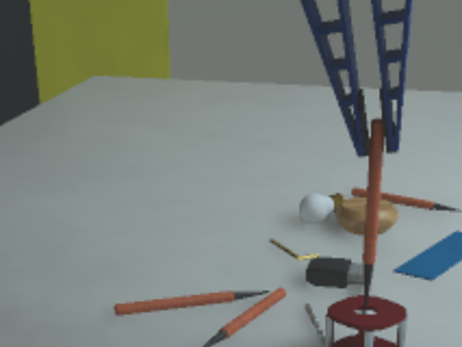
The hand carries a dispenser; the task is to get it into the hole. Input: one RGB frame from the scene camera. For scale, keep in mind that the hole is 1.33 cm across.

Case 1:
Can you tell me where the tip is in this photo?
(365, 305)

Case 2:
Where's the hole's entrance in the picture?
(365, 309)

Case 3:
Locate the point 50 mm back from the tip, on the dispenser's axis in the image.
(372, 215)

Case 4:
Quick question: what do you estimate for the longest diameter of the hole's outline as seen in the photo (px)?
24 px

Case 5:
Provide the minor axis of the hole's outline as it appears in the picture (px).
9 px

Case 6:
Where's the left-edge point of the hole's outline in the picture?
(353, 309)

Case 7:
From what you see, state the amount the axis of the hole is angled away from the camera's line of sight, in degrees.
67°

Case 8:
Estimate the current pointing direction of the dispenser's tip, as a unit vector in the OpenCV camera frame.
[-0.02, 0.87, 0.49]

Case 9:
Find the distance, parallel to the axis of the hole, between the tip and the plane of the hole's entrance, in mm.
3.1 mm

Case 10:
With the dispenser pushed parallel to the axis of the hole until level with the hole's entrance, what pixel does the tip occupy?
(365, 310)

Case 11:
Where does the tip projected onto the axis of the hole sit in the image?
(365, 304)

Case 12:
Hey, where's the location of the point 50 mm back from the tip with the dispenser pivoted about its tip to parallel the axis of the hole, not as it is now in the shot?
(372, 215)

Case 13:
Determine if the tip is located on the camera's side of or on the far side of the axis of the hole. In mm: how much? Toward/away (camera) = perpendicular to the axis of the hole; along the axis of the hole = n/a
Hard to tell from this view: probably between 3.0 mm to the camera's side and 10.0 mm to the far side. I'd look again from closer, or from another side.

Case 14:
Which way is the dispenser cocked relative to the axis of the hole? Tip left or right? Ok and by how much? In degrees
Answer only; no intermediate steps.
0°
